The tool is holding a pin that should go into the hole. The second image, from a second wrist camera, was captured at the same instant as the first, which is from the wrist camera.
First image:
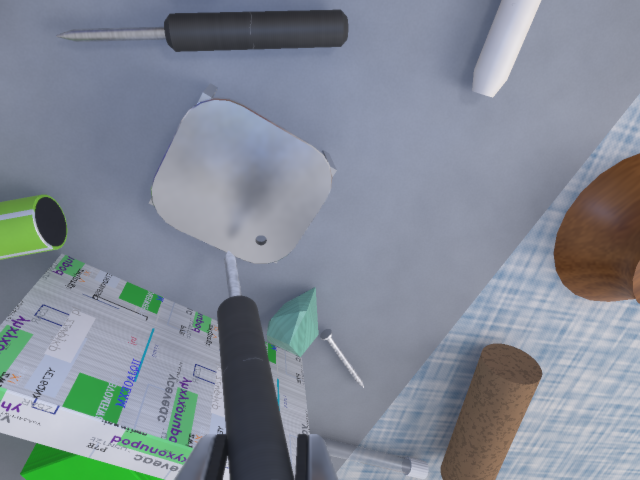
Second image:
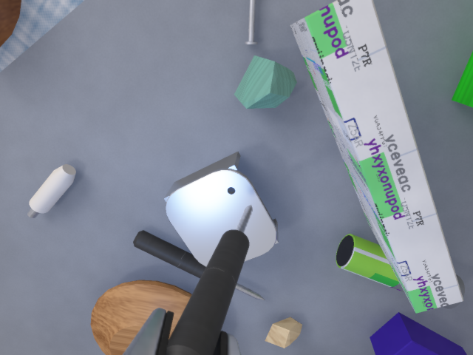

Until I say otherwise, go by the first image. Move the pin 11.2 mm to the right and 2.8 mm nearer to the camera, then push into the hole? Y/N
No. Tilt the pin's back end 8° to the left, pivoting on its tip. Then make that move, and slide it straight in.
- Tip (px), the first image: (228, 251)
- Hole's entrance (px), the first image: (261, 240)
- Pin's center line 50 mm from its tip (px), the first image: (242, 342)
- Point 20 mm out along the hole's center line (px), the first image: (260, 268)
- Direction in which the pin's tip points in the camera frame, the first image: [-0.25, -0.45, 0.86]
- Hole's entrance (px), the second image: (231, 190)
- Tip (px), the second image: (251, 204)
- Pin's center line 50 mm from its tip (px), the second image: (227, 261)
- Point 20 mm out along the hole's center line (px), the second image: (226, 210)
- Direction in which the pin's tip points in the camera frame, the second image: [0.21, -0.32, 0.92]
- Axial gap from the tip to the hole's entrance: 5.4 mm
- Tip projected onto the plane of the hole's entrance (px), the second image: (251, 199)
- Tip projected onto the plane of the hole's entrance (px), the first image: (229, 244)

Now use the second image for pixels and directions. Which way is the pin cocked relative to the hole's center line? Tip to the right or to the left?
Right

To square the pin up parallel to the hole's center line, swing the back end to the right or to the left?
Right
